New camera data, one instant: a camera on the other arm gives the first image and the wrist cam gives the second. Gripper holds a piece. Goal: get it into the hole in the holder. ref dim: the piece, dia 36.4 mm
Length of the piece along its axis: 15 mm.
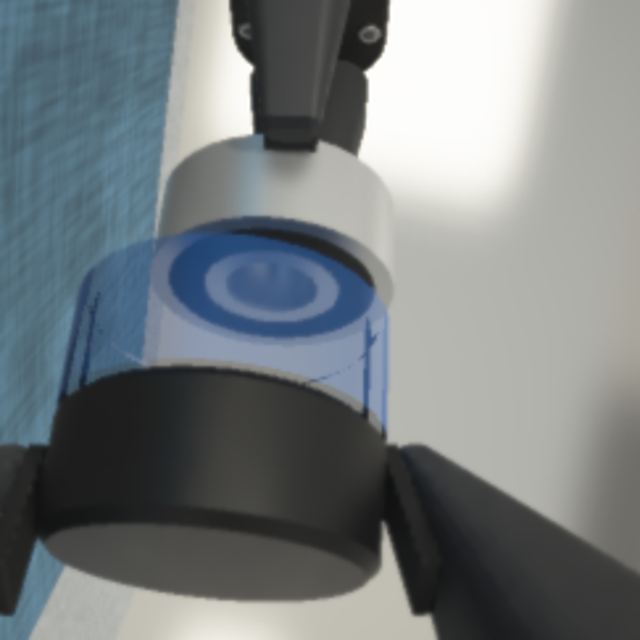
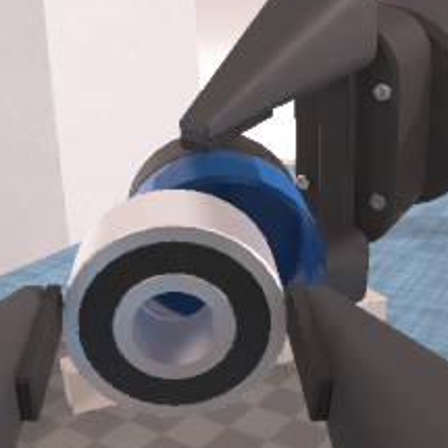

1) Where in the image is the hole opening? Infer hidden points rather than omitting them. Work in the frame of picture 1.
[232, 323]
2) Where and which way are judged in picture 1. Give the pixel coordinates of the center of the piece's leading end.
[271, 288]
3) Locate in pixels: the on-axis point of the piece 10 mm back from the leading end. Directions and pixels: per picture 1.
[276, 234]
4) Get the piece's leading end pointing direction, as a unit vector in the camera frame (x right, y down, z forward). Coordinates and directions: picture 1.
[-0.11, 0.92, -0.38]
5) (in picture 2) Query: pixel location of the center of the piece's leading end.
[174, 285]
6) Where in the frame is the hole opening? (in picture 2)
[221, 276]
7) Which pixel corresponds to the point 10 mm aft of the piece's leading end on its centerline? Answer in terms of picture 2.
[174, 313]
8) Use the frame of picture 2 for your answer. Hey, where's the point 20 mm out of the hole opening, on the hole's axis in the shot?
[229, 330]
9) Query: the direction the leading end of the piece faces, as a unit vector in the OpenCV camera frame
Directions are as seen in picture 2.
[0.01, -0.40, 0.92]
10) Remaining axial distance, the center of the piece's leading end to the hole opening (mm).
11.4 mm
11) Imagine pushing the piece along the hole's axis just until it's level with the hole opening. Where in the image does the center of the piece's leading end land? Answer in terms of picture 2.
[174, 257]
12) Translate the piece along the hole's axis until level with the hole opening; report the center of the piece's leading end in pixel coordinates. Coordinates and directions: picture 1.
[265, 356]
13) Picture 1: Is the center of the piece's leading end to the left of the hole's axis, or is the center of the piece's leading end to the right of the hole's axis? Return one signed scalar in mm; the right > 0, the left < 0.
5.0
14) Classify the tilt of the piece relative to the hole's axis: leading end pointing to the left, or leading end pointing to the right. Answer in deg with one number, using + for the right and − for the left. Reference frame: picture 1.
0
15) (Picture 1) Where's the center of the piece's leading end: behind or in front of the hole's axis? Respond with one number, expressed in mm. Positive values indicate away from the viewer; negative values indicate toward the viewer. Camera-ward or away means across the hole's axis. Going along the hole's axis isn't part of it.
8.9
